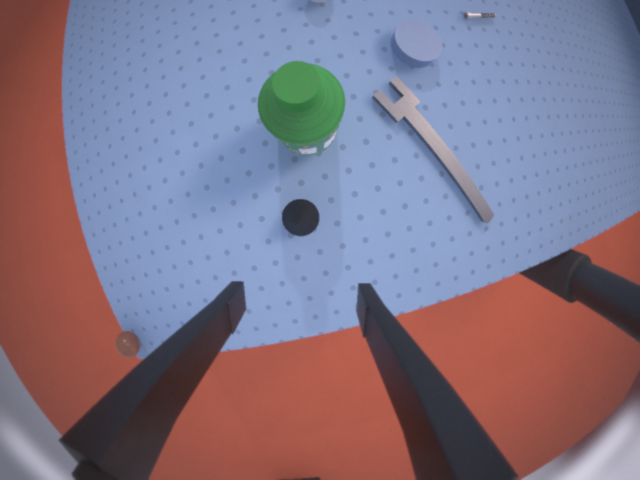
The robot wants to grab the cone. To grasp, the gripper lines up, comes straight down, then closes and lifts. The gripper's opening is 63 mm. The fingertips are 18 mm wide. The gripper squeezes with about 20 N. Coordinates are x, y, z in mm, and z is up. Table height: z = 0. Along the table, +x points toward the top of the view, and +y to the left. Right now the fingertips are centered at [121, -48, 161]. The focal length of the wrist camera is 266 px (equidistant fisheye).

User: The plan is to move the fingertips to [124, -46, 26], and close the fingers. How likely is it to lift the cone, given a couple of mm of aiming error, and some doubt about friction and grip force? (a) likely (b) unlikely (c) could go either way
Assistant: b

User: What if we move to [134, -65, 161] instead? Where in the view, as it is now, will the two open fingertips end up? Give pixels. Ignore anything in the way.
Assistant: [272, 273] and [388, 274]

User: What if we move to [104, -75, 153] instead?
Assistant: [293, 316] and [395, 315]
